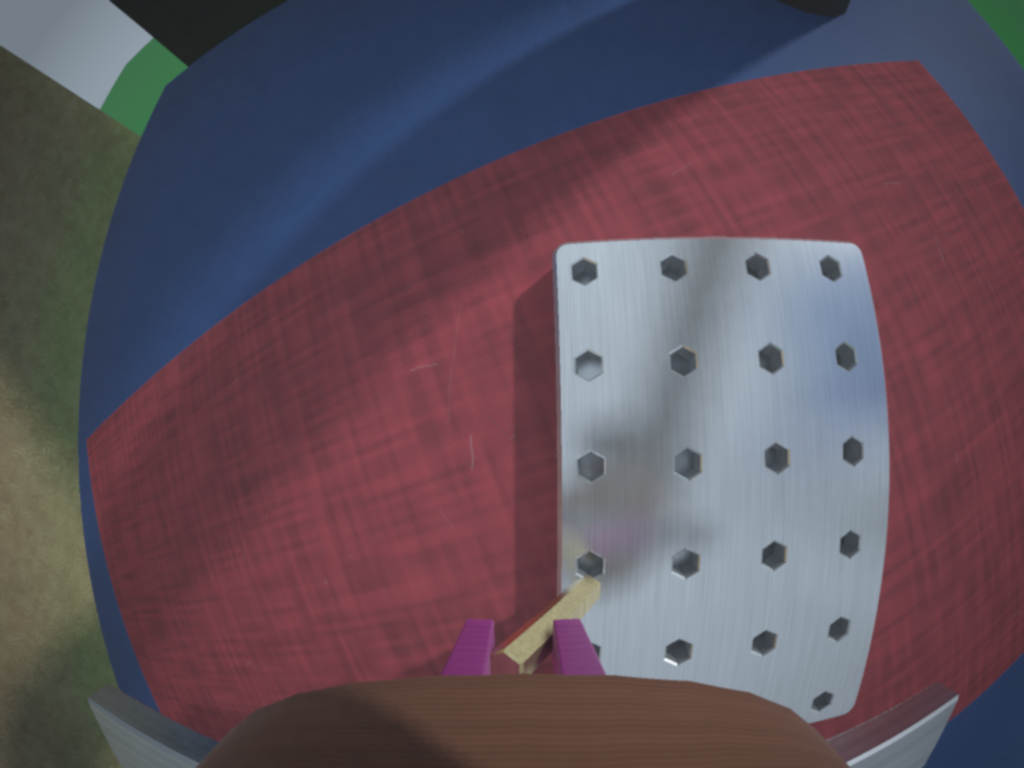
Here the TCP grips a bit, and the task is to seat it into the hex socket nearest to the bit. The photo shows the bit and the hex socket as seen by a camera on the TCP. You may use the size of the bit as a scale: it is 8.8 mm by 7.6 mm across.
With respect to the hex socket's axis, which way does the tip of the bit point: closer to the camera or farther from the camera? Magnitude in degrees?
Closer, 2 deg
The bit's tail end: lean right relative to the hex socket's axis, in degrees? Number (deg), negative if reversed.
-15
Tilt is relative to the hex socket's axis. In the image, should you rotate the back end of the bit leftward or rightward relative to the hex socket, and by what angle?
Rightward, 15°
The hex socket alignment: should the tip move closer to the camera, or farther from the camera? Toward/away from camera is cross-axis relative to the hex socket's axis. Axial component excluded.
Closer
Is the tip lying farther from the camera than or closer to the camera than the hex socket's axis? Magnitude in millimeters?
Farther, 5 mm
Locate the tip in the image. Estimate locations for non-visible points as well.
[588, 588]
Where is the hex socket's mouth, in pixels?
[590, 566]
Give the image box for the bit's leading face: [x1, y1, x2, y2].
[577, 576, 599, 599]
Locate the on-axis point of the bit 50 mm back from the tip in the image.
[508, 665]
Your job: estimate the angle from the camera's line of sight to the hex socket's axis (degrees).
17 deg
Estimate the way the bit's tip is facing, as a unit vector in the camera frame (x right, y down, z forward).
[0.46, 0.12, 0.88]
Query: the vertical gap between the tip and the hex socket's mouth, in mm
5 mm
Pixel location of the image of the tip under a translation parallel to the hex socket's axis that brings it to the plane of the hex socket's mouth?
[589, 582]
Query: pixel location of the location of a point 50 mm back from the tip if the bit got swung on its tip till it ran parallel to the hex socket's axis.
[574, 673]
